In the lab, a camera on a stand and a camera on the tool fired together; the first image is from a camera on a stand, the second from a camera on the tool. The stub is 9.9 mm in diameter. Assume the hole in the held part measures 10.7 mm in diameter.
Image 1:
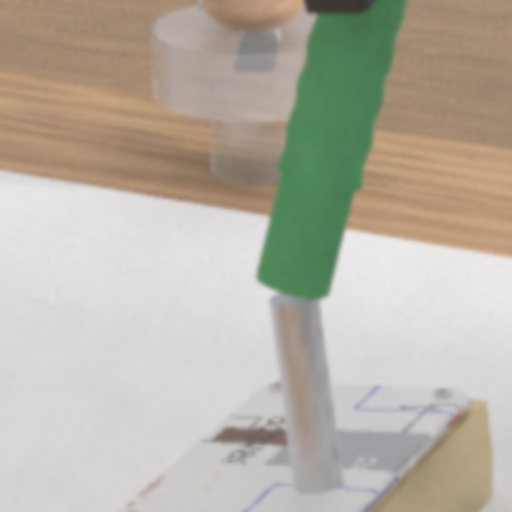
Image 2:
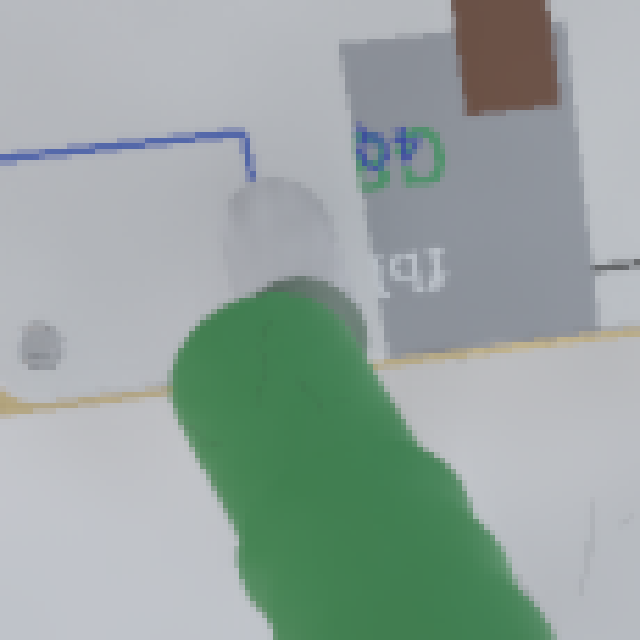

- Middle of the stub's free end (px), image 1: [293, 297]
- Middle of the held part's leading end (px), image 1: [291, 286]
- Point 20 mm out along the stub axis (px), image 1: [280, 198]
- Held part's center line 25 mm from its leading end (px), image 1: [322, 163]
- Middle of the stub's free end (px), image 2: [303, 340]
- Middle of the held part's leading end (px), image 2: [265, 377]
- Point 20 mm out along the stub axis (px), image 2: [321, 412]
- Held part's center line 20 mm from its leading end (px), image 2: [347, 523]
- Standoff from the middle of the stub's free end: 3.3 mm
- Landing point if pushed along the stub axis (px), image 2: [263, 365]
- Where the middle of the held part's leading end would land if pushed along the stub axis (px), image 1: [294, 303]

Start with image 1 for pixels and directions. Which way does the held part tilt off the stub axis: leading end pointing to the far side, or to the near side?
Near side

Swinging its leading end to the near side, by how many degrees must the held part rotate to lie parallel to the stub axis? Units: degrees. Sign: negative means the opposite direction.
-2

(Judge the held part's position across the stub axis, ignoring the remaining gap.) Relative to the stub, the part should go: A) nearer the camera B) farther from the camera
B

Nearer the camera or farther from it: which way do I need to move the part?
Farther from it.

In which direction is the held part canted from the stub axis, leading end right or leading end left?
Left

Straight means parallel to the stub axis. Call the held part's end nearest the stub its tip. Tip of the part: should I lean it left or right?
Right.

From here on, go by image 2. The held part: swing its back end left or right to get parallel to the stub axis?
Left

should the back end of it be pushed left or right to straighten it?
left
